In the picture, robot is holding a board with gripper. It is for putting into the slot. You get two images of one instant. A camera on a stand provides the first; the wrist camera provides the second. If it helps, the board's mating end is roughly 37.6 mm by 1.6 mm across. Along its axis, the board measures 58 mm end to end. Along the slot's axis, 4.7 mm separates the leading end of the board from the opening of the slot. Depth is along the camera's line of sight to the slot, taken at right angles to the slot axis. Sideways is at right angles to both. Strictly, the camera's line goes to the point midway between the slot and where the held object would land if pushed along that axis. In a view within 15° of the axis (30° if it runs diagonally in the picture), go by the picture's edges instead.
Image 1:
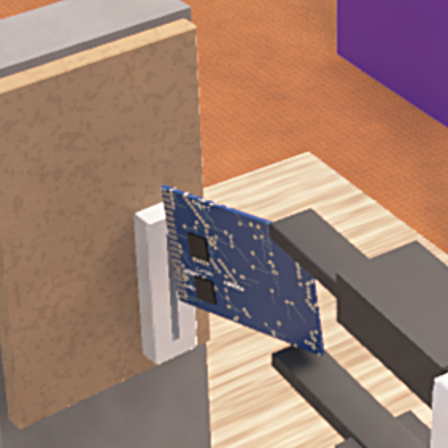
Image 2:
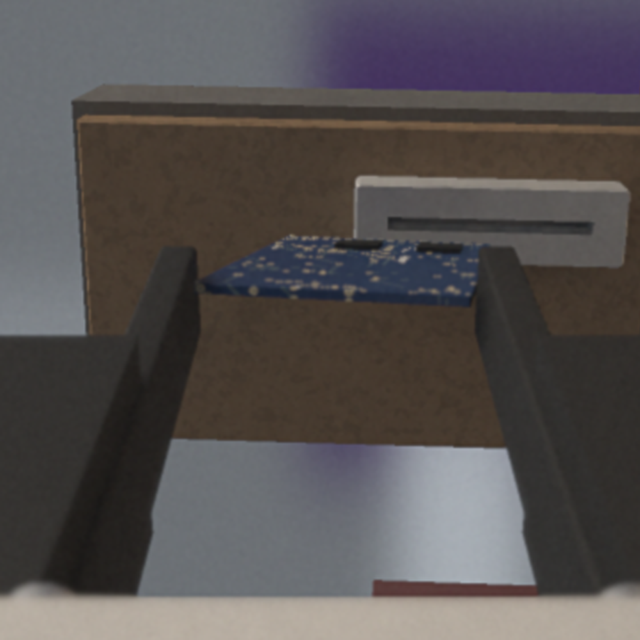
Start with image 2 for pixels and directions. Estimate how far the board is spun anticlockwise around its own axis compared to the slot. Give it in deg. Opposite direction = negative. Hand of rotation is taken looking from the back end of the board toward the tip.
1

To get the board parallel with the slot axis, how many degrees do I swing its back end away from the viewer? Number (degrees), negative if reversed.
10

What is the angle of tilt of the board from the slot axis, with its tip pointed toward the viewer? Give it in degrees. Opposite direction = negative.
-10

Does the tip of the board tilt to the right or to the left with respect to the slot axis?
right

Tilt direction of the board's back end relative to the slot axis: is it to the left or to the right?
left
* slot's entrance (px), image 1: [173, 287]
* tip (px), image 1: [171, 243]
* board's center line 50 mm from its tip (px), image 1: [293, 287]
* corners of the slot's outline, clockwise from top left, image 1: [166, 234], [173, 231], [179, 338], [172, 341]
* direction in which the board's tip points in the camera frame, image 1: [-0.79, -0.18, 0.58]
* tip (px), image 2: [387, 243]
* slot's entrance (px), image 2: [490, 226]
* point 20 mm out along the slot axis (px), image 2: [501, 255]
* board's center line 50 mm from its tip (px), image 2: [339, 285]
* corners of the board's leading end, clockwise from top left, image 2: [288, 235], [490, 243], [489, 252], [288, 244]
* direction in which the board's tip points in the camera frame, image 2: [0.18, -0.17, 0.97]
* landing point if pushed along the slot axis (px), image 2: [387, 237]
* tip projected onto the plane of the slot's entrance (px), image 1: [162, 236]

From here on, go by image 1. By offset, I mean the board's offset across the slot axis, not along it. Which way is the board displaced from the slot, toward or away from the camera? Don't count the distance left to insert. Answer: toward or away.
toward

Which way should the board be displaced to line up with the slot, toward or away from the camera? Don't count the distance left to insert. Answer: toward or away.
away

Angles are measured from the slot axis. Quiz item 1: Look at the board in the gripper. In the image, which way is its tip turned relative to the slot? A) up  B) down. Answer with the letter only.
B

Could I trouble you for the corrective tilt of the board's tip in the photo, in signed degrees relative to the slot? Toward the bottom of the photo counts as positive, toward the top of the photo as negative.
-12°
